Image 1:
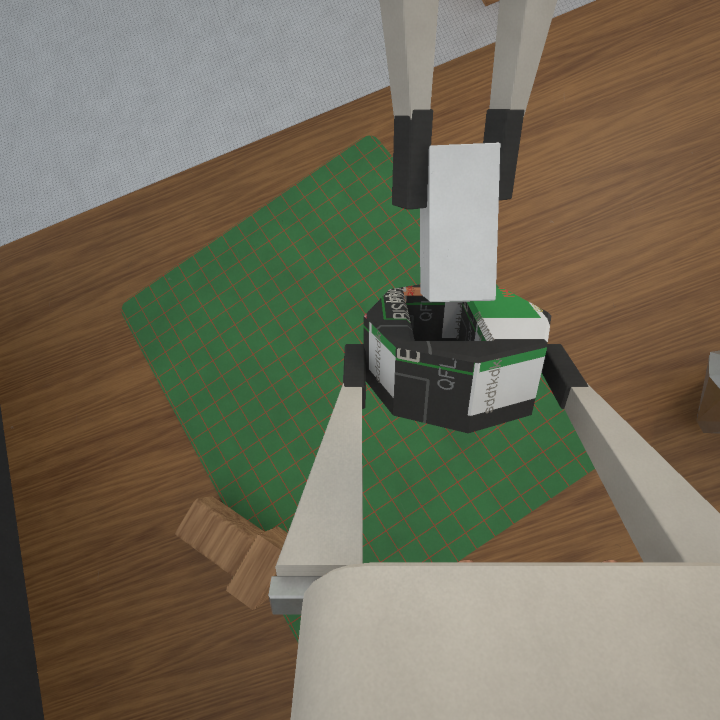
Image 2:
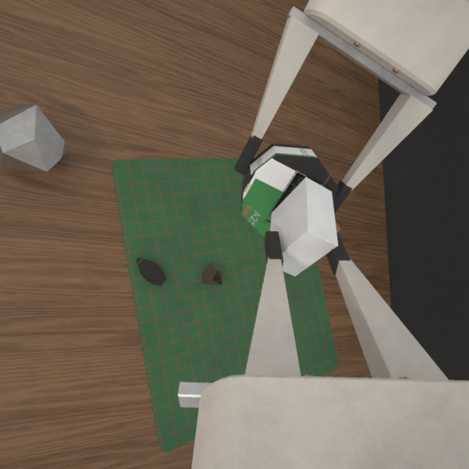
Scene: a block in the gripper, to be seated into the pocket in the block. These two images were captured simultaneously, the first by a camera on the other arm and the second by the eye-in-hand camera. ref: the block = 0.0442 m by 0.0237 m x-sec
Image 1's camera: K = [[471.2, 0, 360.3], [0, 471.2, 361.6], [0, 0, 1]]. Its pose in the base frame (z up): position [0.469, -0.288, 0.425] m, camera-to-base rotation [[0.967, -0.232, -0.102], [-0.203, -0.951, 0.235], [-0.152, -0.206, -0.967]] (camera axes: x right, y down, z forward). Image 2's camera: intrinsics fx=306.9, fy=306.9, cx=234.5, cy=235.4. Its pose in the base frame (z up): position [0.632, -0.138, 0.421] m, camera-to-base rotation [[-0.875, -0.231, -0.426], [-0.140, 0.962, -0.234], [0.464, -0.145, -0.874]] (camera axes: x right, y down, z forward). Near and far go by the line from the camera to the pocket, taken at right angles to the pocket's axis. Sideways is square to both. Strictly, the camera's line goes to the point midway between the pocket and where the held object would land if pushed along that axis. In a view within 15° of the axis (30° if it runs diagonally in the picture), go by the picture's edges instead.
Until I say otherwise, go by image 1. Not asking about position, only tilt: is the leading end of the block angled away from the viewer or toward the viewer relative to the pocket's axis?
toward

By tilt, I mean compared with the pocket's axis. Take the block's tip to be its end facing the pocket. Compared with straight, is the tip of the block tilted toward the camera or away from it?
The tip is tilted 17.7° toward the camera.

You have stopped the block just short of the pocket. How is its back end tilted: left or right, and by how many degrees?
Left, 5.1°

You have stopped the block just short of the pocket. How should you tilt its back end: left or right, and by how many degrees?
Right, 5.1°

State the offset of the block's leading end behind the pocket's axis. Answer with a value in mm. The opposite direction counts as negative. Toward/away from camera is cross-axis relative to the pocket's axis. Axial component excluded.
-6.5

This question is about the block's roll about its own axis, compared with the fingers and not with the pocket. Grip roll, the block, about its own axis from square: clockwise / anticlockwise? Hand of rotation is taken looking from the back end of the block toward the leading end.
clockwise
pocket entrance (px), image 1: (442, 312)
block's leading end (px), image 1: (453, 297)
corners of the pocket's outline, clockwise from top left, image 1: (404, 291), (463, 291), (488, 338), (415, 338)
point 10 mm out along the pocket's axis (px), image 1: (444, 290)
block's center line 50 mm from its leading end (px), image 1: (455, 166)
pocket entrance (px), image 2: (295, 205)
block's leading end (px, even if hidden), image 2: (300, 202)
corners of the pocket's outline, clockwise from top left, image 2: (297, 172), (327, 188), (294, 234), (266, 221)
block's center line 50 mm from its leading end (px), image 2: (300, 252)
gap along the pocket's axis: 10.1 mm
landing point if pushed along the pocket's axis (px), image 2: (297, 197)
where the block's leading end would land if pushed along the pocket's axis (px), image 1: (451, 319)

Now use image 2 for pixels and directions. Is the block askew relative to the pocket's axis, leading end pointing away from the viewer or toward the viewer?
toward

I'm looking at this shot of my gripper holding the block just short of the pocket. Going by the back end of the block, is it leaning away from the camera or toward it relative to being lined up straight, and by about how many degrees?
Away from the camera, 12.9°
